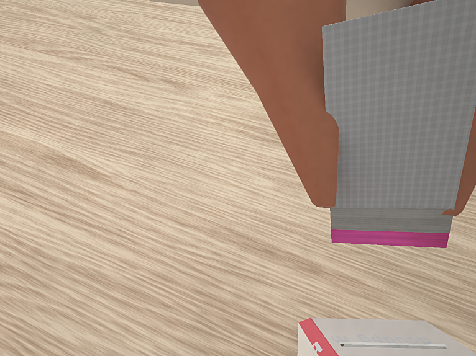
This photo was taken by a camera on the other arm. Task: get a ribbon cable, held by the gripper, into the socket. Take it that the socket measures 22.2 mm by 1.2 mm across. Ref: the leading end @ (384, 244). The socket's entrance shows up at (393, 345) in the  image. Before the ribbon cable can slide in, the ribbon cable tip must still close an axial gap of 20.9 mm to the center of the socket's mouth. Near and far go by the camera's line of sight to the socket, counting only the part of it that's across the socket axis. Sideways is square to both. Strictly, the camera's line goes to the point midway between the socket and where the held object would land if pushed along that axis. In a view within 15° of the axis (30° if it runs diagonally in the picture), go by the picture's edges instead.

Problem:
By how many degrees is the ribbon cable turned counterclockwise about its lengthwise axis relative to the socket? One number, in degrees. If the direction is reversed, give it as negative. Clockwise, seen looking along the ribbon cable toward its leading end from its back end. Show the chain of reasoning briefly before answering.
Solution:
Across its leading end, its midline runs from (332, 241) to (444, 247)
Matched to the socket, that would run from (337, 254) to (433, 233)
So it's rolled about 22° clockwise
Answer: -22
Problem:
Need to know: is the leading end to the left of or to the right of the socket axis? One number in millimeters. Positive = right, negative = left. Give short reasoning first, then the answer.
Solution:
Leading end at (384, 244), socket at (393, 345)
Gap along the axis ≈ 20.9 mm
Pushed straight in, it lands at (383, 338)
Its miss has a component of 11.2 px left
Scale that way ≈ 5.66 px/mm
Offset = 11.2 / 5.66 = 2.0 mm
Answer: -2.0
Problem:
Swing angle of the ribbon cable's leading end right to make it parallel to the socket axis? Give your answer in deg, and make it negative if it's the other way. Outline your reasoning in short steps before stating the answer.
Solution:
Leading end at (384, 244)
30 mm back along its center line: (394, 113)
If it were straight, that would be at (387, 108)
The difference has a component of 7.4 px right
At about 6.08 px/mm, that's 7.4 / 6.08 = 1.2 mm
Its back end leans asin(1.2 / 30) = 2° that way, so its leading end points left
Answer: 2
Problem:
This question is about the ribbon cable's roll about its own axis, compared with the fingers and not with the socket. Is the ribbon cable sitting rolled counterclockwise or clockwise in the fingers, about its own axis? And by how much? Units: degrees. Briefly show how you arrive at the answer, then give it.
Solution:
Across its leading end, its midline runs from (332, 241) to (444, 247)
Square in the fingers, that would run from (336, 252) to (435, 235)
So it's rolled about 19° clockwise
Answer: Clockwise, 19°
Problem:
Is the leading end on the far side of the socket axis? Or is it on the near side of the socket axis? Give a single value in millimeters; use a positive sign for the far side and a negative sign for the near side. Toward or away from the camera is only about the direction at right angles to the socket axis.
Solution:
1.7
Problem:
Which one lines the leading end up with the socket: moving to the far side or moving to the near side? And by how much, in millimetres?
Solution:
Near side, 1.7 mm
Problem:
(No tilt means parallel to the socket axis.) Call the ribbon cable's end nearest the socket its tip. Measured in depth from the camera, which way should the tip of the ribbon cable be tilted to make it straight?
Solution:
Toward the camera
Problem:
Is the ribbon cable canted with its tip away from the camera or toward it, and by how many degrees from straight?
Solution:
Tip away from the camera, 32°
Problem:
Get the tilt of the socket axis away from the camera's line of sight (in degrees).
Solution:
65°
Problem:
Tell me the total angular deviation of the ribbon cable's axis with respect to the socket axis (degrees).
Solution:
32°
